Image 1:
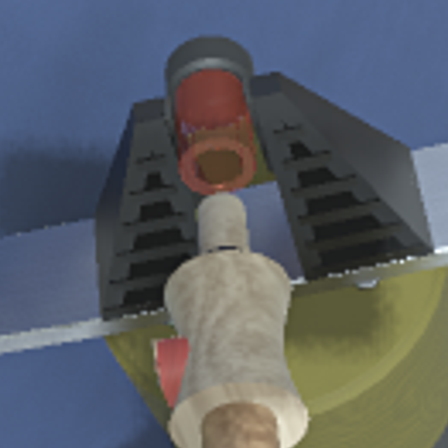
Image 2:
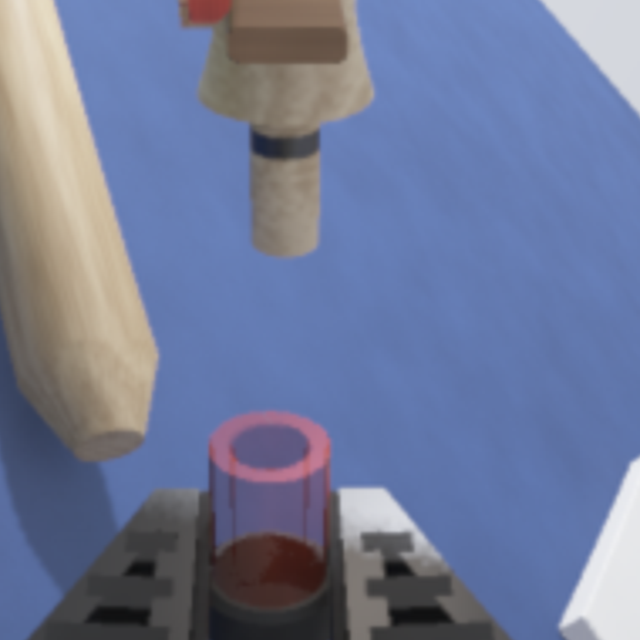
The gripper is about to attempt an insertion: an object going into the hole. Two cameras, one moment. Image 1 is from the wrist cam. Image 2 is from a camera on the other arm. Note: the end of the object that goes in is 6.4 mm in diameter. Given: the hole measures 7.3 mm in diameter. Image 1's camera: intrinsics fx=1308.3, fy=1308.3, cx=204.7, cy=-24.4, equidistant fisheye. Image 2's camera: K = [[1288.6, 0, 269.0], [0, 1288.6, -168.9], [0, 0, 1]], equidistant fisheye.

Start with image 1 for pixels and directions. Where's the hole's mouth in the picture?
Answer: (217, 167)
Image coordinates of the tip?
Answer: (220, 209)
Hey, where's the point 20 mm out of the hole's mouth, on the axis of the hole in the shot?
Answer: (225, 265)
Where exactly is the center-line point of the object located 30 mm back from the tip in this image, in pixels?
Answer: (235, 387)
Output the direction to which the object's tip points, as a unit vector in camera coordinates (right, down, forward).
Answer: [-0.05, -0.55, 0.83]
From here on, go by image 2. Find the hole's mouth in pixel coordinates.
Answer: (269, 445)
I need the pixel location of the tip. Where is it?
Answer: (284, 242)
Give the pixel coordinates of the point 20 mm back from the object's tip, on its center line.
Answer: (285, 41)
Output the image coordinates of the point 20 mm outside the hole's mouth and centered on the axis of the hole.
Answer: (269, 263)
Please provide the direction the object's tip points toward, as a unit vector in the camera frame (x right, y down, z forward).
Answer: [0.00, 0.99, 0.17]
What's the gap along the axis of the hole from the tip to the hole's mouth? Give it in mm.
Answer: 17.7 mm
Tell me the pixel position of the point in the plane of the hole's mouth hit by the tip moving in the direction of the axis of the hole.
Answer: (283, 396)
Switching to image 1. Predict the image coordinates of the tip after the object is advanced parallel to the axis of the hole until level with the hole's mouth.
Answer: (213, 124)
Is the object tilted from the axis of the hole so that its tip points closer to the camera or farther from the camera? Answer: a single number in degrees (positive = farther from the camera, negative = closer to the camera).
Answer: 0
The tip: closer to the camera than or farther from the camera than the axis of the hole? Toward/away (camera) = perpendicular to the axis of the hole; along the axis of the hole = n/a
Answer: closer
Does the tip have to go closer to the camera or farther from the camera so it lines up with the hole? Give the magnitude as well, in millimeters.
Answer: farther, 8.5 mm
